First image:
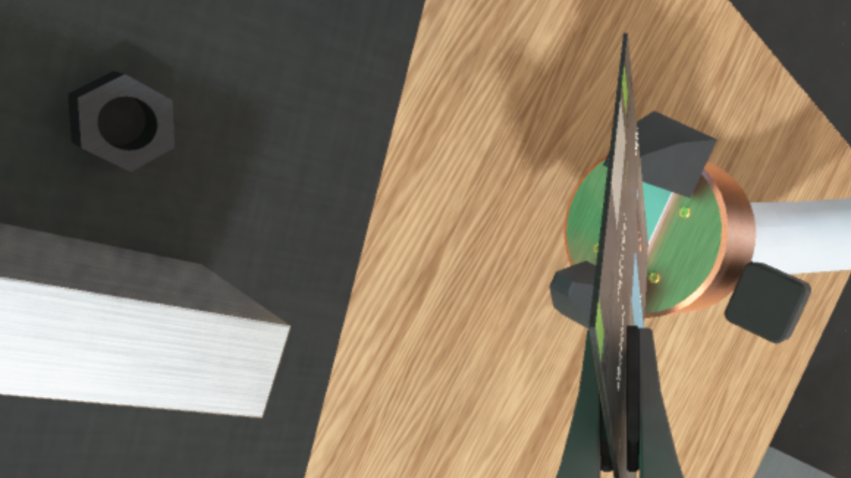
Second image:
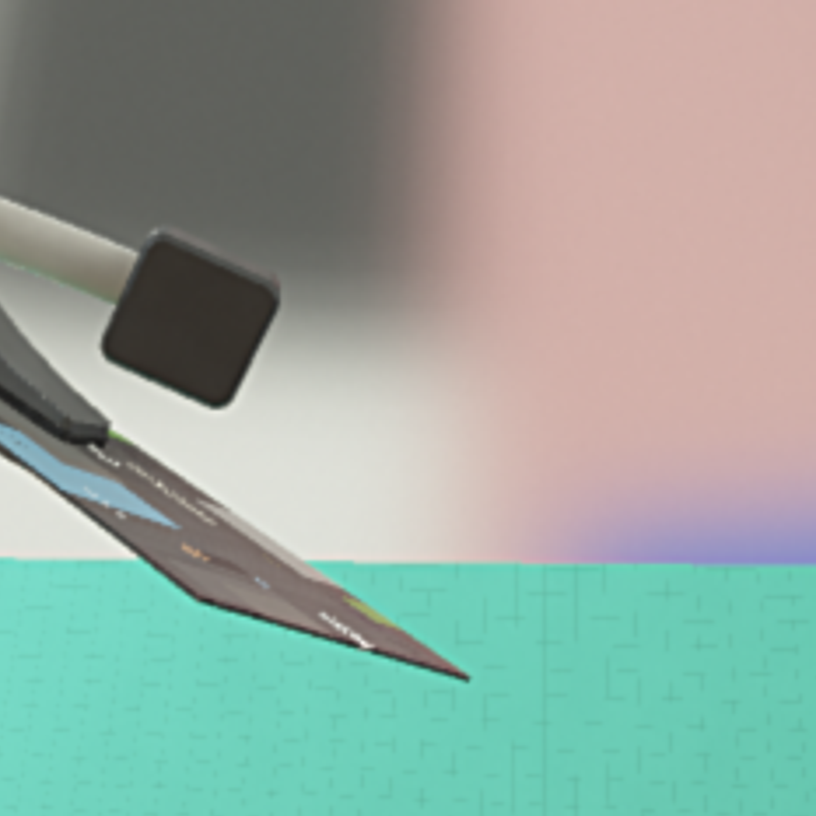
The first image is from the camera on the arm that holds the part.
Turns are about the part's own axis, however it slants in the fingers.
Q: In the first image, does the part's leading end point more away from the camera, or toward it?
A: Away
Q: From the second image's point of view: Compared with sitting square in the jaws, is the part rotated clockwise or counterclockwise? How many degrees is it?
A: Clockwise, 6°
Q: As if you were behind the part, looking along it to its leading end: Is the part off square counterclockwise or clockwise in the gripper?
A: Counterclockwise
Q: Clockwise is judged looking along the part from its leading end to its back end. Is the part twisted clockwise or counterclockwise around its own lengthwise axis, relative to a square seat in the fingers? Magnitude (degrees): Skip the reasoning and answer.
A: Clockwise, 6°
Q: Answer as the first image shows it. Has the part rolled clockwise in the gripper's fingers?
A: No
